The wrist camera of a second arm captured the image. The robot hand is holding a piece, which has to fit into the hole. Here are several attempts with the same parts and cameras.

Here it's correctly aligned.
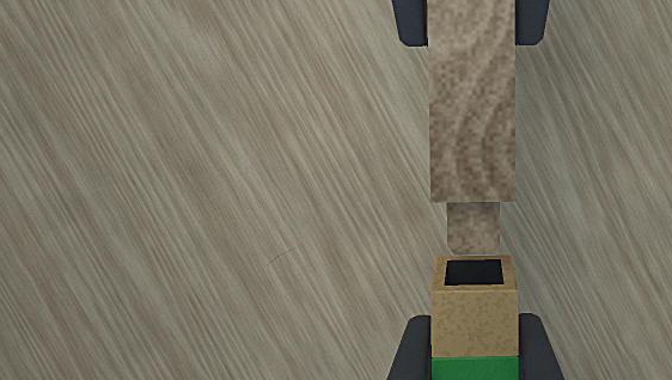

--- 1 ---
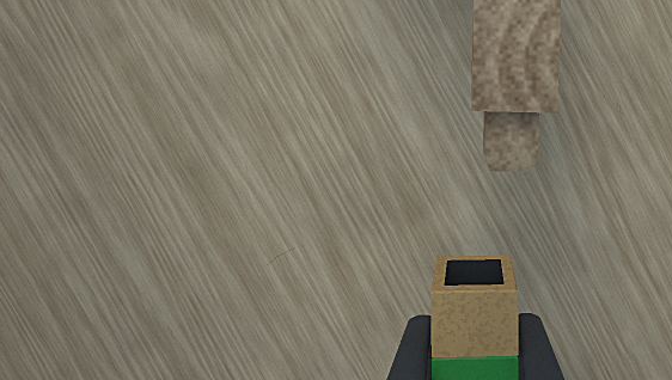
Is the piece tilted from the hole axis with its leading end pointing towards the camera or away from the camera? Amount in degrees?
1° towards

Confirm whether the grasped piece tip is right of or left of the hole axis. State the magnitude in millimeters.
9.5 mm right
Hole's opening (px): (474, 271)
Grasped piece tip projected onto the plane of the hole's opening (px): (509, 271)

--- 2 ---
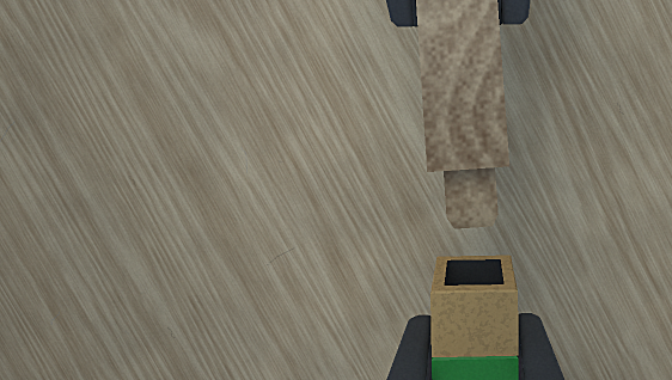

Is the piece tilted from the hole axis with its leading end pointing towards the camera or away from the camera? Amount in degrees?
7° towards

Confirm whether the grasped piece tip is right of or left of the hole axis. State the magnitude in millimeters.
0.1 mm right
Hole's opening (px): (474, 271)
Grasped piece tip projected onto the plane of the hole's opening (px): (474, 268)

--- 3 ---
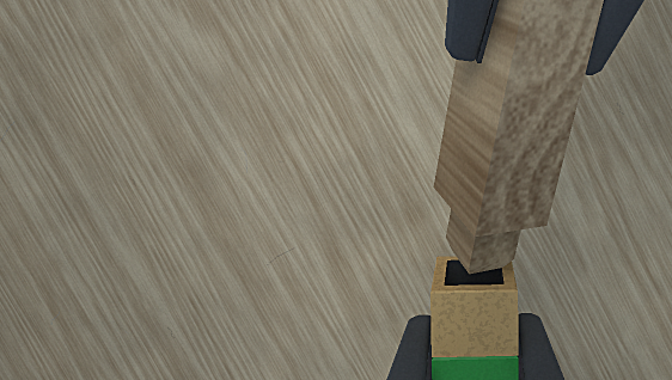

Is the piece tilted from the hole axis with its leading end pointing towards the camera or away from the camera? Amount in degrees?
12° away

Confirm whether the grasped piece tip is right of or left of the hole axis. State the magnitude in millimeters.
0.8 mm right
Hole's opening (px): (474, 271)
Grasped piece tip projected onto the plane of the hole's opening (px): (477, 275)

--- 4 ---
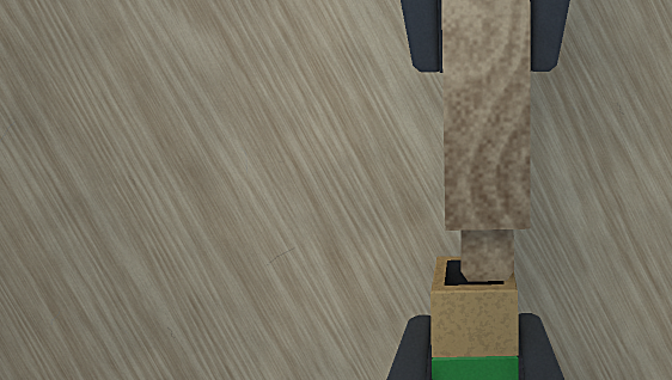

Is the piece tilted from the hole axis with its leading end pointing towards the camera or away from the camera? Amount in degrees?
0°

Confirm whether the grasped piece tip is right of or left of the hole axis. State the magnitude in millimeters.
3.4 mm right
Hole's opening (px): (474, 271)
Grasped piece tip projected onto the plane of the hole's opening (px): (486, 273)

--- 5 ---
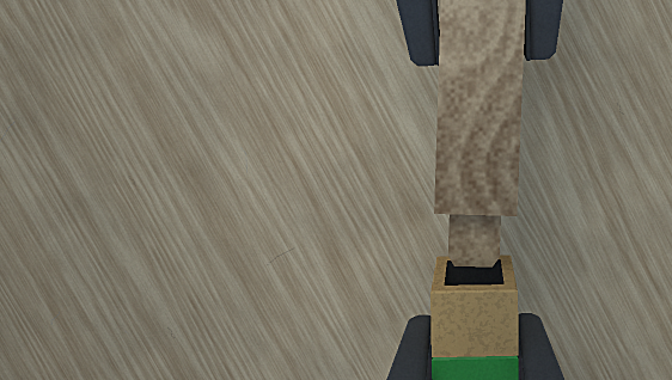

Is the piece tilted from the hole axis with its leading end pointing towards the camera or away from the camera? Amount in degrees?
1° towards

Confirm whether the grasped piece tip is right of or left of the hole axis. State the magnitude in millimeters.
0.2 mm left
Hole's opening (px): (474, 271)
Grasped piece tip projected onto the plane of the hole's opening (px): (473, 267)

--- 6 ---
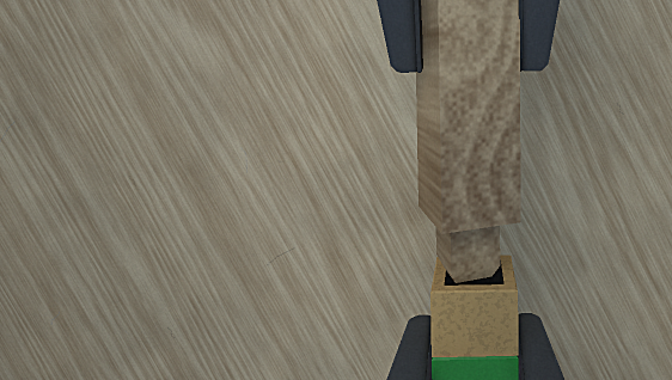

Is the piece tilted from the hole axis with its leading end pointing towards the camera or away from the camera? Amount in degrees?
0°

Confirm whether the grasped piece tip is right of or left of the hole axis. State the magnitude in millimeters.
1.8 mm left
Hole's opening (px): (474, 271)
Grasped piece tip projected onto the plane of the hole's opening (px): (467, 272)
